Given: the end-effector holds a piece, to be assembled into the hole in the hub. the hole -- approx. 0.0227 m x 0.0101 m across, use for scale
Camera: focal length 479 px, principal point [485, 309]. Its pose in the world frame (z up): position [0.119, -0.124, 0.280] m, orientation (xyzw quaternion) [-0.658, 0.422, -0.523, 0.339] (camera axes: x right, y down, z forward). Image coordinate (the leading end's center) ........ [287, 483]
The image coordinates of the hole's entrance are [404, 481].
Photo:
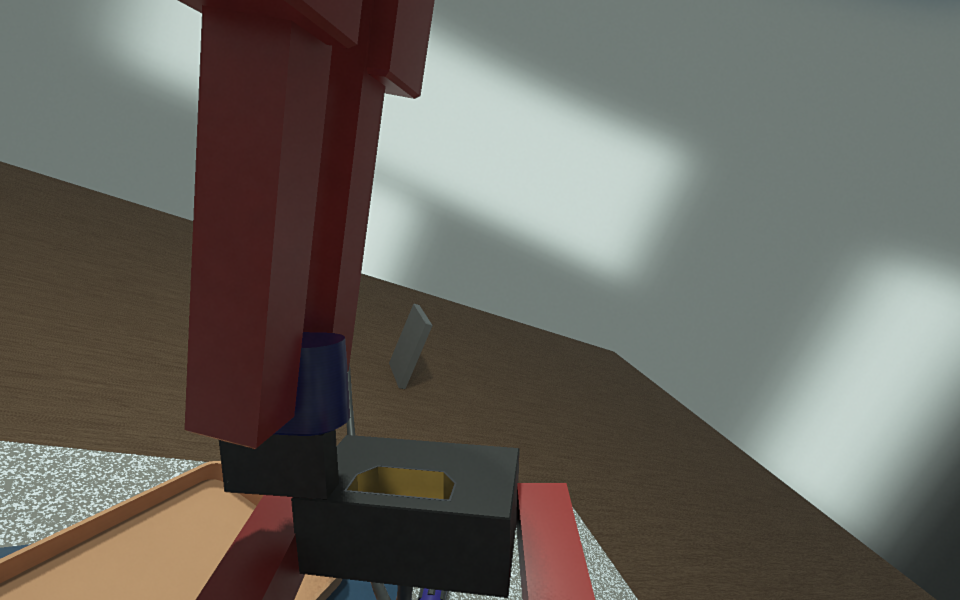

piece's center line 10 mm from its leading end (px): [283, 440]
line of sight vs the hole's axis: 57.4°
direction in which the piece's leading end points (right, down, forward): [0.00, 0.98, 0.18]
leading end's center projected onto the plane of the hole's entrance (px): [288, 492]
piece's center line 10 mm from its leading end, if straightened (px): [283, 441]
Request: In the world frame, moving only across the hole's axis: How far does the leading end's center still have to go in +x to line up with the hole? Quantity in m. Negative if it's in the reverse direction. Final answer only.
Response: 0.0067
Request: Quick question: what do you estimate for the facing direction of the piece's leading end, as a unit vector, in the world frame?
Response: [-0.02, -0.41, -0.91]
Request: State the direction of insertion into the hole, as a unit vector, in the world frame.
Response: [0.02, -0.39, -0.92]
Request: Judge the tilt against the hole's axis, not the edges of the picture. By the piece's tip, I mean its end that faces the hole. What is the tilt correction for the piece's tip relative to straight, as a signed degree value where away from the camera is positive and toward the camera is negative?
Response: +2.9°
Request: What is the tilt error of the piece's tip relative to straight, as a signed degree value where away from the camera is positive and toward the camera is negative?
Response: -2.9°
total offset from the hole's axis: 0.0246 m
